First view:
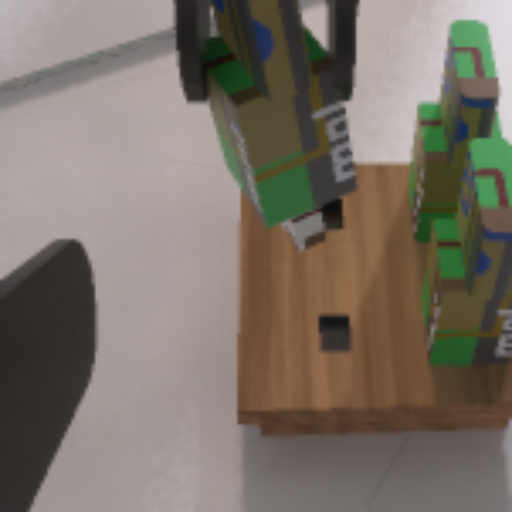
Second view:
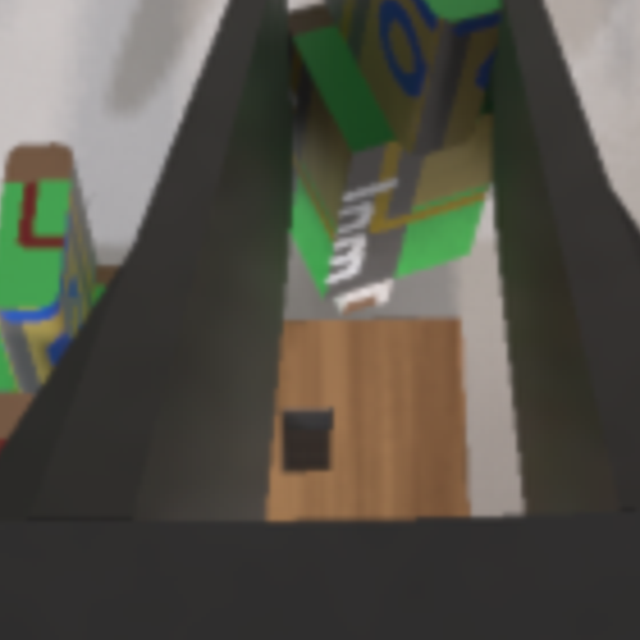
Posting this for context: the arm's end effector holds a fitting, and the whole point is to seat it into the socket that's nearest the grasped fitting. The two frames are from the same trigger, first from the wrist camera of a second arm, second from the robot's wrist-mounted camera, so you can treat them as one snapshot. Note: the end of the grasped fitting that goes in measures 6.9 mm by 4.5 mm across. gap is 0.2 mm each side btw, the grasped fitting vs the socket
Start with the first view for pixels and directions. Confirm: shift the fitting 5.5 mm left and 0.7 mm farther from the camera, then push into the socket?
Not yet. That move goes the wrong way. Swing the fitting's top 9° right and 3° closer to the camera, pivoting on its tip. Turn it 24° clockwise, as seen from its top. Move the fitting 5.5 mm right and 0.7 mm farther from the camera. Then guide it straight in.
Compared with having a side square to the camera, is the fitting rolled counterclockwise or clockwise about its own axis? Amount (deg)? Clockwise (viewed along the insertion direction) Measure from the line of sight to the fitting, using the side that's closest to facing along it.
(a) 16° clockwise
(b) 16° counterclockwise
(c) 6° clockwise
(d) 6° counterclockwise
b
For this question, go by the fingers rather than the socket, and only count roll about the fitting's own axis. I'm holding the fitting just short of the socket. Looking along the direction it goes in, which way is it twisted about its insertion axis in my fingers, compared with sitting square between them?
Counterclockwise
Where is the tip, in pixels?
(303, 233)
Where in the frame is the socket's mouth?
(335, 333)
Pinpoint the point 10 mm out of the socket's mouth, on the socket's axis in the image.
(336, 299)
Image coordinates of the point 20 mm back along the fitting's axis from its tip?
(281, 135)
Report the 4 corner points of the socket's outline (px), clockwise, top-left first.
(320, 316), (348, 315), (350, 350), (321, 351)
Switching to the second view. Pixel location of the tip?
(349, 281)
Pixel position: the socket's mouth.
(306, 439)
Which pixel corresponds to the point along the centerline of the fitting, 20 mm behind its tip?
(375, 157)
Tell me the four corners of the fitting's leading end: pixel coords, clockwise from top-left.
(316, 261), (355, 249), (382, 302), (342, 315)
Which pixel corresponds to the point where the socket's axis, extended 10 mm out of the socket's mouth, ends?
(301, 389)
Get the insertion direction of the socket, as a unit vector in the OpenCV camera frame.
[-0.01, 0.66, 0.75]
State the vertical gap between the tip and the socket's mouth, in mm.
27.8
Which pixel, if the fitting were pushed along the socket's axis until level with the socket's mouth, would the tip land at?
(359, 435)
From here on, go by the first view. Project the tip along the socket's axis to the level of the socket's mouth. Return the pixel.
(303, 336)
